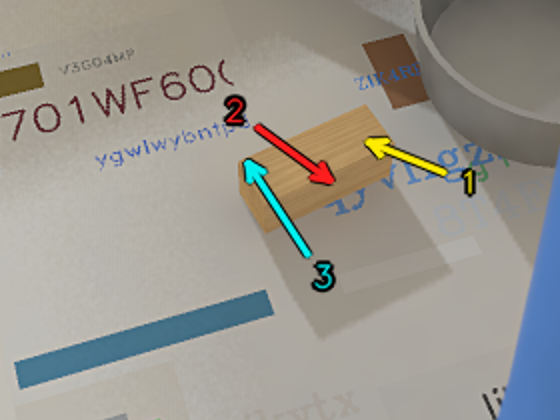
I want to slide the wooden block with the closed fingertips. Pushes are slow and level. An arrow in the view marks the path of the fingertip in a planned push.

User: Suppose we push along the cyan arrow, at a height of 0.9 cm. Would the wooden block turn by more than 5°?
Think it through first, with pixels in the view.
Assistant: The push goes from (307, 254) to (248, 162).
In the view, it goes mostly up.
The center of mass is at (315, 168). Projected to the push's height, it's at (315, 173).
The push's line passes left of the center of mass.
Pushing up, left of the center of mass, turns it clockwise.
Answer: Yes.
